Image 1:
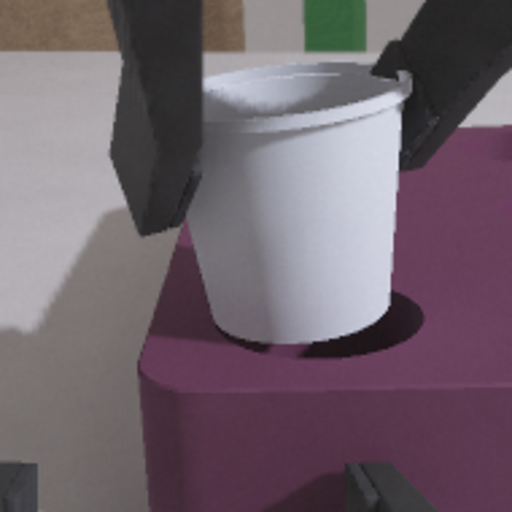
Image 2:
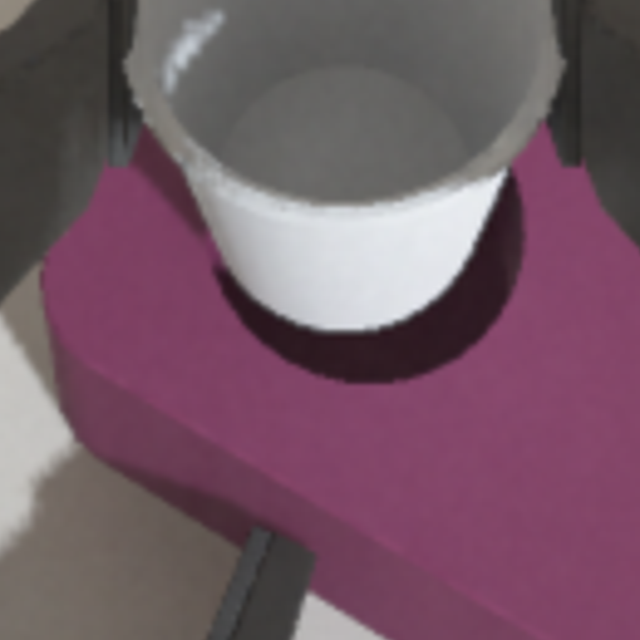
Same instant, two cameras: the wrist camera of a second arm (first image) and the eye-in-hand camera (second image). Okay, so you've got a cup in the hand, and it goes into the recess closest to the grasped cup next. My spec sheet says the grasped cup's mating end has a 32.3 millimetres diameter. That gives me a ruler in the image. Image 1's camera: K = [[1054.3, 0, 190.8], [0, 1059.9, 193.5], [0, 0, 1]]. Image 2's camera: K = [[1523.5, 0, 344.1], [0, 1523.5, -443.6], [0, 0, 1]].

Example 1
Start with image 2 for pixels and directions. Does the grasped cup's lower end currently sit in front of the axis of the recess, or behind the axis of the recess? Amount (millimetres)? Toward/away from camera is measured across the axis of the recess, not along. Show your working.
Image 2: leading end at (344, 187), recess at (365, 212)
Image 1: leading end at (300, 305), recess at (318, 316)
Let g be the gap along the axis, d the offset away from image 2's camera, and s the offset to the right in image 2
s ≈ -2.8 mm
In image 2 it looks 2.2 mm out along the axis: 0.43 g + 0.9 d + 0.02 s = 2.2
In image 1 it looks 2.0 mm out along the axis: 0.93 g + 0.35 d + 0.13 s = 2.0
Solving: g = 1.9 mm, d = 1.6 mm
Final answer: 1.6 mm behind

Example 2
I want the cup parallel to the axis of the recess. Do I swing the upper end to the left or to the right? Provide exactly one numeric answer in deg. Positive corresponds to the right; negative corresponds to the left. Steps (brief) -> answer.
Leading end at (344, 187)
30 mm back along its center line: (344, 52)
If it were straight, that would be at (362, 52)
The difference has a component of 18.0 px to the left
At about 9.55 px/mm, that's 18.0 / 9.55 = 1.9 mm
Its upper end leans asin(1.9 / 30) = 4° that way, so its leading end points to the right
Final answer: 4

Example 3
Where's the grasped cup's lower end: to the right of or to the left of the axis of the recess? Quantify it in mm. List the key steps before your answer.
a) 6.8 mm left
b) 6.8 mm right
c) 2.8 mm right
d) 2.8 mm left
Leading end at (344, 187), recess at (365, 212)
Gap along the axis ≈ 2.0 mm
Pushed straight in, it lands at (343, 195)
Its miss has a component of 24.0 px to the left
Scale that way ≈ 8.47 px/mm
Offset = 24.0 / 8.47 = 2.8 mm
Final answer: d
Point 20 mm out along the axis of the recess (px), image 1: (314, 210)
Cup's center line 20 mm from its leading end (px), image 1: (289, 201)
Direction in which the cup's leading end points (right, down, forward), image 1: [0.12, 0.95, 0.28]
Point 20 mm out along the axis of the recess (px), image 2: (378, 128)
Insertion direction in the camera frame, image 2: [-0.06, 0.75, 0.66]
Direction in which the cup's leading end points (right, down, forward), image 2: [0.00, 0.75, 0.66]
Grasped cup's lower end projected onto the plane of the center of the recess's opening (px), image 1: (300, 315)
